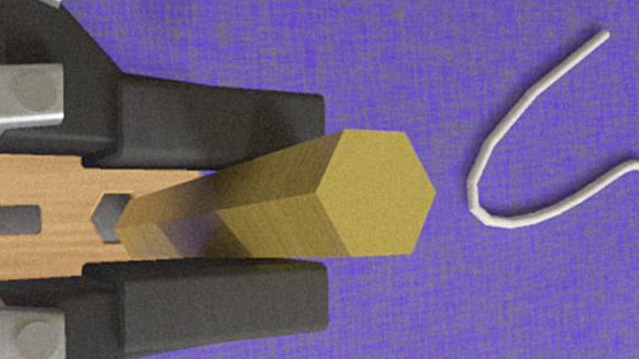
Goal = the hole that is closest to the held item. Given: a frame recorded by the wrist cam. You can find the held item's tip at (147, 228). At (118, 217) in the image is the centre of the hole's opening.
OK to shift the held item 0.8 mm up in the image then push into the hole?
No. Tilt the held item's rear end 6° down in the image, pivoting on its tip. Then make that move, and push it straight in.
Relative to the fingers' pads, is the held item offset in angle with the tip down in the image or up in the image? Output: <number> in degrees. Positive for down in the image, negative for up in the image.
3
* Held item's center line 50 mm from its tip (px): (228, 216)
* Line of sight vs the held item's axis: 15°
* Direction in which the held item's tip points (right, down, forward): [-0.43, 0.09, 0.90]
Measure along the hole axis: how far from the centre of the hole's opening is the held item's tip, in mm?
Unclear from nearly end-on: about 32 to 52 mm. A look from the side would settle it.
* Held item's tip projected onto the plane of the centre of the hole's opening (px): (117, 220)
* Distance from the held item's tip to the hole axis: 0.9 mm
